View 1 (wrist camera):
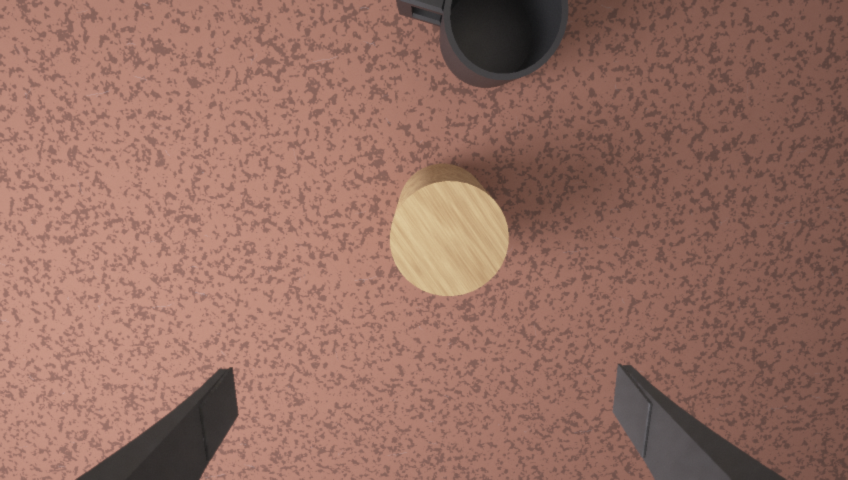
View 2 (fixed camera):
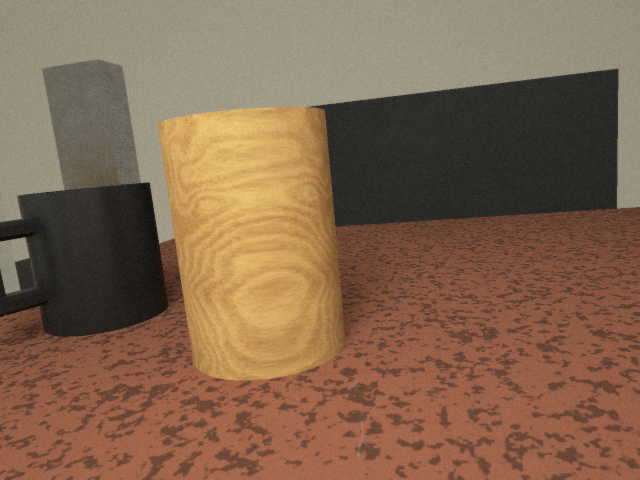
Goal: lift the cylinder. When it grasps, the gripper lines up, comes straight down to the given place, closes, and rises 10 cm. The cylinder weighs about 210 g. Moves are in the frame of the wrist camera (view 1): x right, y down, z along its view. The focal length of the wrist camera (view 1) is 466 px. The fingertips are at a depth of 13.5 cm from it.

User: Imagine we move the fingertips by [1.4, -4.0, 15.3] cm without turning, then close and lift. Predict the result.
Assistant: It's held firmly, and lifts cleanly.
